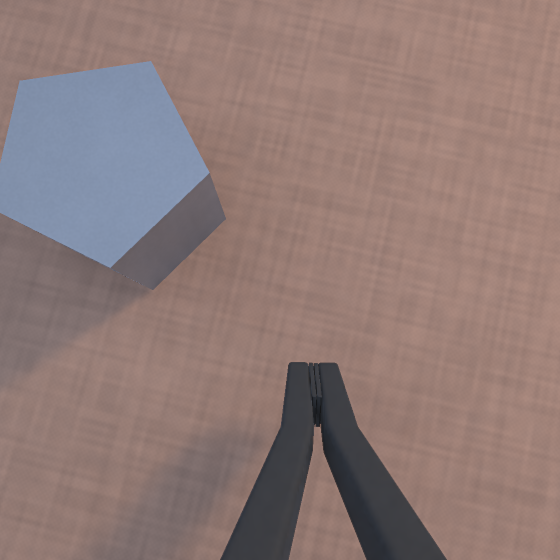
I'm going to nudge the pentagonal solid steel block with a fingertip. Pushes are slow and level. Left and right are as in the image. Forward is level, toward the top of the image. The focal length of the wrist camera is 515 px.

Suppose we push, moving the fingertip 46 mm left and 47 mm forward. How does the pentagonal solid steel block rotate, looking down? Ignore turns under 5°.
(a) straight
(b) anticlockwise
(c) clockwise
a
